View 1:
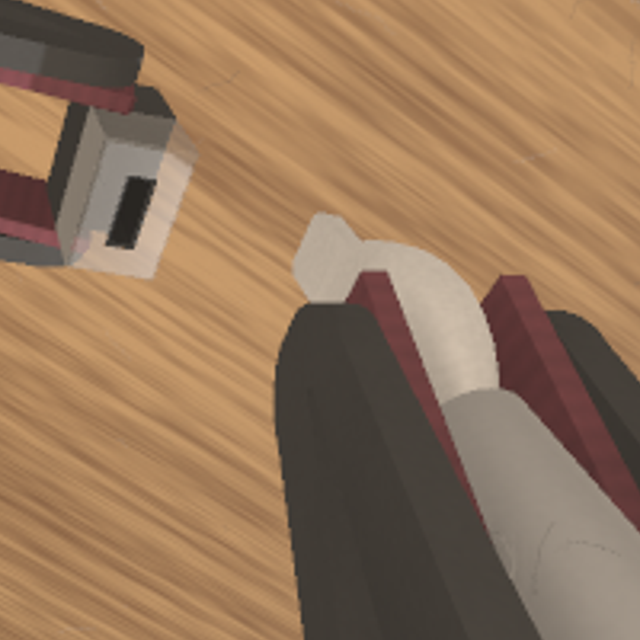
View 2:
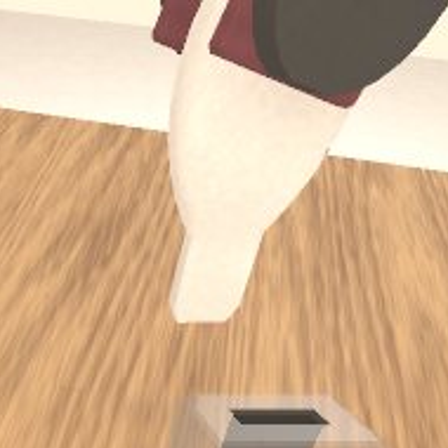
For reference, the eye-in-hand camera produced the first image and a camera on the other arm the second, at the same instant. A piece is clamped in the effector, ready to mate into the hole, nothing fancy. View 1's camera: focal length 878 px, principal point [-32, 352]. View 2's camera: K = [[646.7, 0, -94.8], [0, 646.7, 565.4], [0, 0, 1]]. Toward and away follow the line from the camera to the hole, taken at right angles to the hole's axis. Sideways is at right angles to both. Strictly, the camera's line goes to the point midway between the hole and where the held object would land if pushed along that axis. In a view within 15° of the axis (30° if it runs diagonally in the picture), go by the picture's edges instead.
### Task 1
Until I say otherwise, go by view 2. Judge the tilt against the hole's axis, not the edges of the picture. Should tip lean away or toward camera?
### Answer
toward
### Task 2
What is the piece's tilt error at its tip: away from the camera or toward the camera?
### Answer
The tip is off by 4° away from the camera.
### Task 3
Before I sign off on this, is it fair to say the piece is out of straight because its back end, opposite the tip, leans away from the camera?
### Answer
No
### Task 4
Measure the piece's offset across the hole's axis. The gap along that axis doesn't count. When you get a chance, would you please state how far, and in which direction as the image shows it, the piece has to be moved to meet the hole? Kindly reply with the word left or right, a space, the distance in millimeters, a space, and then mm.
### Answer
right 11.5 mm
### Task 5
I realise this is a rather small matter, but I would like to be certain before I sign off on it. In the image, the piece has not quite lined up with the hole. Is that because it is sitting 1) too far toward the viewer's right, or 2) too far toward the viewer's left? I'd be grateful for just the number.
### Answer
2
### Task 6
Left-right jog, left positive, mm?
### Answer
-11.5 mm
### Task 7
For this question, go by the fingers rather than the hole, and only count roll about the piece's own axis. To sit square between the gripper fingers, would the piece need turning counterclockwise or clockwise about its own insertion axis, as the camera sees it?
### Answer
Counterclockwise
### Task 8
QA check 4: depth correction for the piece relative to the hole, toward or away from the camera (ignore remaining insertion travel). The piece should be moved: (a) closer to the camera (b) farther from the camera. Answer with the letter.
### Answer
a
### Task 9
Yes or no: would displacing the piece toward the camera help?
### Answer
Yes
